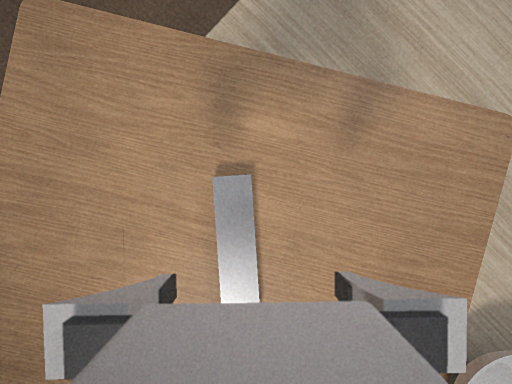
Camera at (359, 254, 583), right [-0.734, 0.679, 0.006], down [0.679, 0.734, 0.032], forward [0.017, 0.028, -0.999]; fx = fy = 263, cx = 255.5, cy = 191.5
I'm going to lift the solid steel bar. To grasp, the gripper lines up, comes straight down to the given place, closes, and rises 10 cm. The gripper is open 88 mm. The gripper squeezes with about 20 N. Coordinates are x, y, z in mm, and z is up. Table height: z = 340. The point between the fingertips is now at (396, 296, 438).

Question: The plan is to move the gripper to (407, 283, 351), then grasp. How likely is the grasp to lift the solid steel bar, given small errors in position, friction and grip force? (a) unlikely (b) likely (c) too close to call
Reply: c

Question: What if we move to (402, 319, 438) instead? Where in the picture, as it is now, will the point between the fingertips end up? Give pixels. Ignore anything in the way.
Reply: (277, 320)

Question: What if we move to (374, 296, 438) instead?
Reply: (284, 257)

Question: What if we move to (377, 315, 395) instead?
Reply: (293, 263)

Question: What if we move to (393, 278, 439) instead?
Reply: (237, 257)

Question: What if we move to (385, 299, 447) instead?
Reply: (275, 281)

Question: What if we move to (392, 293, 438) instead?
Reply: (257, 275)

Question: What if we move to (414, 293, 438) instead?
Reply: (229, 302)
